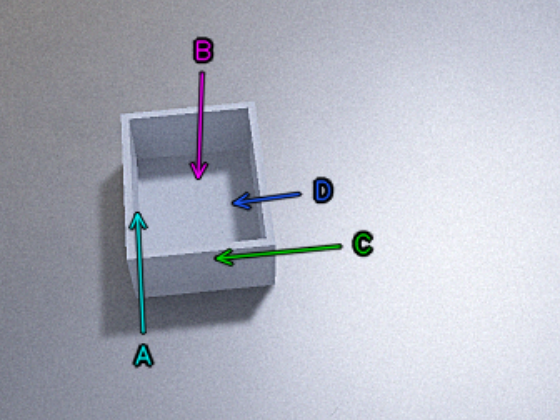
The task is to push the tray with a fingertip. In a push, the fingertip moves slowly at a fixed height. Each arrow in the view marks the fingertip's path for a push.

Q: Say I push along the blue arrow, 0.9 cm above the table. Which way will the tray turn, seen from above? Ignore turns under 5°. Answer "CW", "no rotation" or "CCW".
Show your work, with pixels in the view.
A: The push goes from (299, 194) to (234, 203).
In the view, it goes mostly left.
The center of mass is at (197, 203). Projected to the push's height, it's at (197, 208).
The push's line passes through the center of mass.
Pushing left, through the center of mass, slides it with almost no turn.
Answer: no rotation
